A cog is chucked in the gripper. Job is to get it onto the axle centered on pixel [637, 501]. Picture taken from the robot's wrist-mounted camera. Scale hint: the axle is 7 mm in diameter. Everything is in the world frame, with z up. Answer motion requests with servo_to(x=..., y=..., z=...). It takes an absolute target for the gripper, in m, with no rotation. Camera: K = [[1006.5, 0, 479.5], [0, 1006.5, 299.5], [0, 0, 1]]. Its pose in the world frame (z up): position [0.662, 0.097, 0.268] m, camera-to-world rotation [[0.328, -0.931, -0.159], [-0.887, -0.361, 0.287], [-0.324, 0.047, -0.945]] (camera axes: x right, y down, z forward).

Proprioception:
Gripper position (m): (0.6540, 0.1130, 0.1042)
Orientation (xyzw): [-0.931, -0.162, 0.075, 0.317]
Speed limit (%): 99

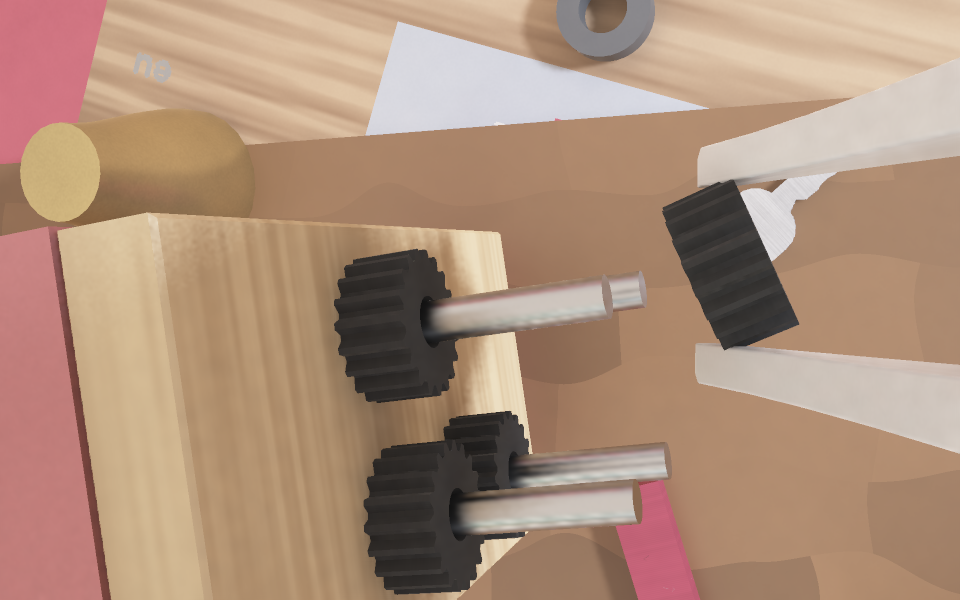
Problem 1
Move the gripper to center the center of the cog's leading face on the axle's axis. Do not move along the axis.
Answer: servo_to(x=0.6254, y=0.0970, z=0.1074)
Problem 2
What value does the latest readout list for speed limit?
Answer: 99%
